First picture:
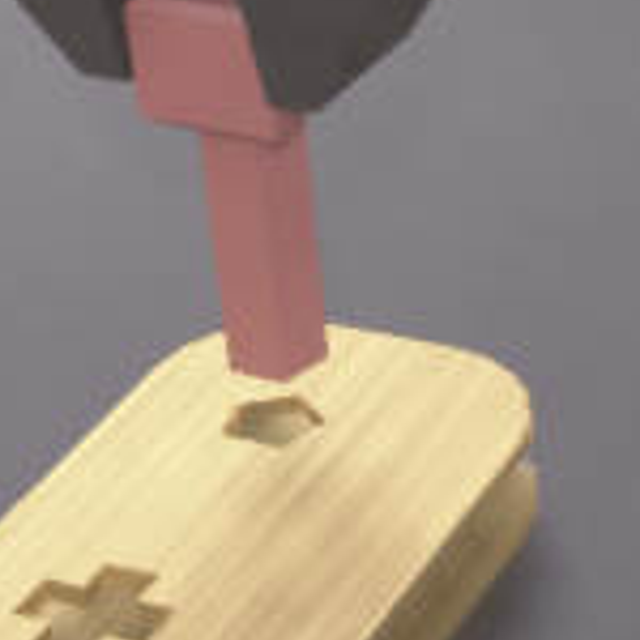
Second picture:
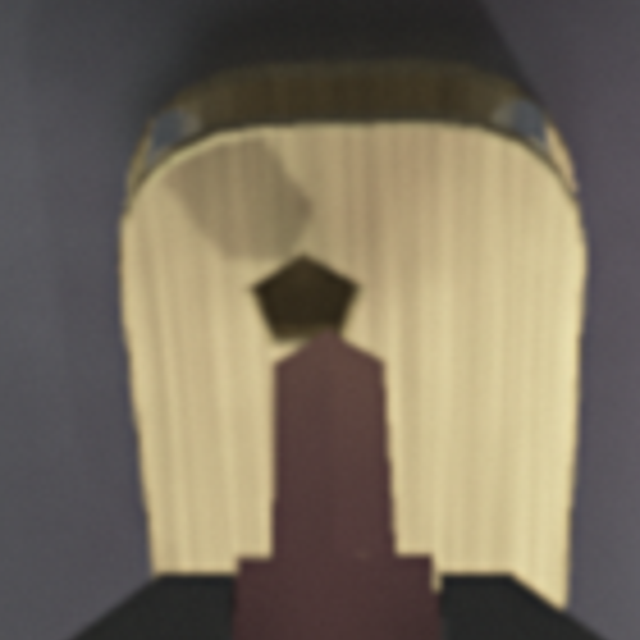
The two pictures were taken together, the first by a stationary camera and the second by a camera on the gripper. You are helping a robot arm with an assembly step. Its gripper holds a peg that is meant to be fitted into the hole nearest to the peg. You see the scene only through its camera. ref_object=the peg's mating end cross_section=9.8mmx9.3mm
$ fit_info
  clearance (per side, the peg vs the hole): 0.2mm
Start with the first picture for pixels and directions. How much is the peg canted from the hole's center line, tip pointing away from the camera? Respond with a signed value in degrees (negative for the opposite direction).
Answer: 1.6
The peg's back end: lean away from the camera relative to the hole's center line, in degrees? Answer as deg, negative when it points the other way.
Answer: -1.6
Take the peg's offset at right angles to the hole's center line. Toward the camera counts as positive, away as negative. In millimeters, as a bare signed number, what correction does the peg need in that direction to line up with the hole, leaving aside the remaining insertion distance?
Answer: -2.4
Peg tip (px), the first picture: (277, 355)
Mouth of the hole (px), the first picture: (274, 417)
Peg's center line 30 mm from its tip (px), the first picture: (245, 80)
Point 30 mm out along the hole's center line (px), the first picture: (243, 148)
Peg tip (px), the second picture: (329, 375)
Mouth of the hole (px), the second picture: (305, 305)
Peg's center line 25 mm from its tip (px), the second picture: (334, 587)
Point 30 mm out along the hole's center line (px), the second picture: (302, 536)
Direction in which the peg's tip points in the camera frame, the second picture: [-0.02, -0.59, 0.81]
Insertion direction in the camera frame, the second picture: [-0.01, -0.57, 0.82]
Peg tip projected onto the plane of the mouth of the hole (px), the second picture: (328, 317)
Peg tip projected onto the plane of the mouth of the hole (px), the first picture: (285, 428)
